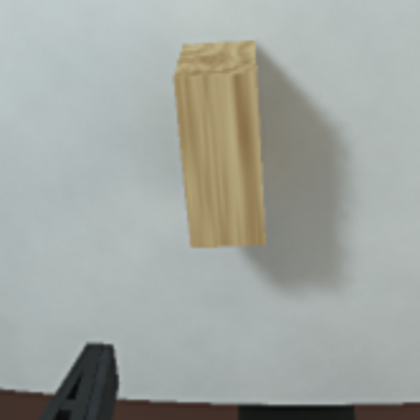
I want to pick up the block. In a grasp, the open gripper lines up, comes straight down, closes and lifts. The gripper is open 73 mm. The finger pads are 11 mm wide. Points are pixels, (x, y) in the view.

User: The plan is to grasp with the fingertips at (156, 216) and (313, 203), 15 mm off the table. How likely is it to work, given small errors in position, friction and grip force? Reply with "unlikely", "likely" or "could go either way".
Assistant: likely
